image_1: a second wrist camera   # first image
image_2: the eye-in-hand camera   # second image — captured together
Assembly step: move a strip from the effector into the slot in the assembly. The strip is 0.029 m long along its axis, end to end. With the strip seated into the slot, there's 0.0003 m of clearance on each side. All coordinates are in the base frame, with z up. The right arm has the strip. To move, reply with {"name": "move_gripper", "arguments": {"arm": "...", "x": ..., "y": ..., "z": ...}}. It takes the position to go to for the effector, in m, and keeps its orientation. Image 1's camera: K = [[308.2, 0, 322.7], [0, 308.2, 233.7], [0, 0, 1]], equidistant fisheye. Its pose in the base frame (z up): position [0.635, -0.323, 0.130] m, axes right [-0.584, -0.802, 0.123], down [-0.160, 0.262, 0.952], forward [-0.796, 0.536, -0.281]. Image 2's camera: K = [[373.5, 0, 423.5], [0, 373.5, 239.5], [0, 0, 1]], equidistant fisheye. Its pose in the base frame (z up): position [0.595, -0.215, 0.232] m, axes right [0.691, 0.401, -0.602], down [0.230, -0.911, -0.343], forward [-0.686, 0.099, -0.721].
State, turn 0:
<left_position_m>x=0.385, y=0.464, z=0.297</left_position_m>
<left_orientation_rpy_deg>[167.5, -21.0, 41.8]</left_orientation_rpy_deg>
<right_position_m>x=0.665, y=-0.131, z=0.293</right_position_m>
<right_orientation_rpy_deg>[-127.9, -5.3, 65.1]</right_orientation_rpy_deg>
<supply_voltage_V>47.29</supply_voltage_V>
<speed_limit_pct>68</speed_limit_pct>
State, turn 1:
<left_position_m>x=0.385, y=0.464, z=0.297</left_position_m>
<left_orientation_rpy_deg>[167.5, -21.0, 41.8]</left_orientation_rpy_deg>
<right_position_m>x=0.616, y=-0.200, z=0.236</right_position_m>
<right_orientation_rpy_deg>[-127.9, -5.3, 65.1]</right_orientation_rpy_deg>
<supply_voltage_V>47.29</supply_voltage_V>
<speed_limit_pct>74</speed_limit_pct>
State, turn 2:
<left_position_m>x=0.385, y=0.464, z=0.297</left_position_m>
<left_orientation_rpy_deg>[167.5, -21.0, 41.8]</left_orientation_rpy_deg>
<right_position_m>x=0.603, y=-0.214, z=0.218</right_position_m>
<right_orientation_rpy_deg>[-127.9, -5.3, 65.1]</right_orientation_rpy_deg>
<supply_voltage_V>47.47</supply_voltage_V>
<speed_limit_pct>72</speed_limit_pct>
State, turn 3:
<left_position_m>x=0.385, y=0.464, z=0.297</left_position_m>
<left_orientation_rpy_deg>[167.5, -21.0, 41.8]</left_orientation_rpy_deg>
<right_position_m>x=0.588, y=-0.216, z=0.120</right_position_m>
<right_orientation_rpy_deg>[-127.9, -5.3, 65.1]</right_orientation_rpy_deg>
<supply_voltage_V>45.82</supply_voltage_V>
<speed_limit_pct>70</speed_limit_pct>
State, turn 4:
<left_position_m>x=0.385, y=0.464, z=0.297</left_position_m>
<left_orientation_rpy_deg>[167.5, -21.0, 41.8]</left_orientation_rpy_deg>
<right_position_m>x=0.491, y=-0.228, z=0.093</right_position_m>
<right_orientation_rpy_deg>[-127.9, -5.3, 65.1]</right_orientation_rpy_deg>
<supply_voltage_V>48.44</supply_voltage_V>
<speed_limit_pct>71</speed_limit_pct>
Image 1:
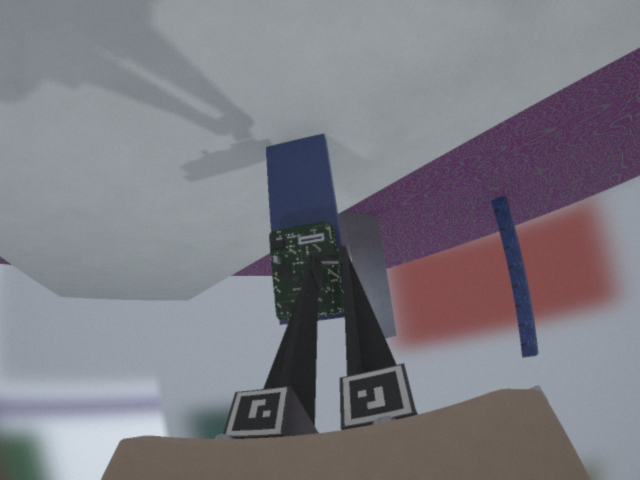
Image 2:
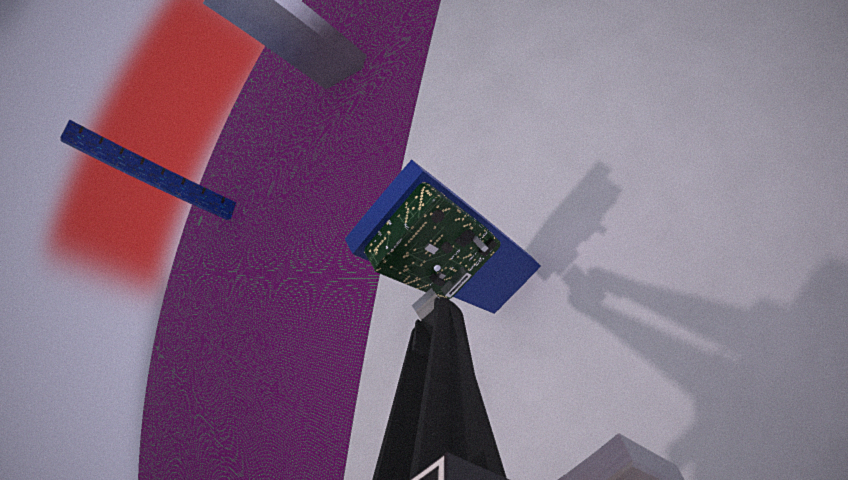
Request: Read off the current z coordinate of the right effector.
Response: 0.093
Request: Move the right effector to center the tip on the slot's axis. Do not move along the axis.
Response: {"name": "move_gripper", "arguments": {"arm": "right", "x": 0.496, "y": -0.216, "z": 0.075}}
